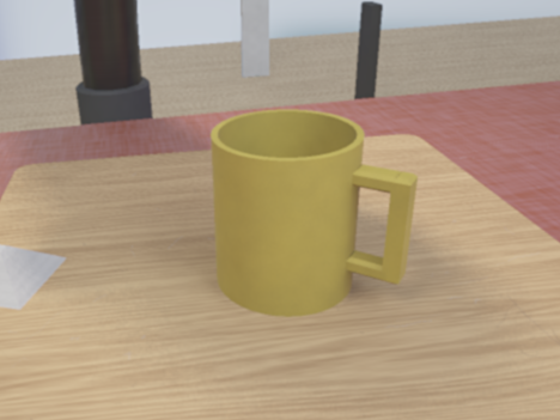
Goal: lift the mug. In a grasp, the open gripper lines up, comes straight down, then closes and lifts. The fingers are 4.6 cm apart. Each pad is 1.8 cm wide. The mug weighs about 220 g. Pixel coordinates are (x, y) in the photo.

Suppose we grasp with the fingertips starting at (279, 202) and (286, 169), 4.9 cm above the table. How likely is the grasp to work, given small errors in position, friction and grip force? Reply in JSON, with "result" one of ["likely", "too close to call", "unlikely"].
{"result": "likely"}
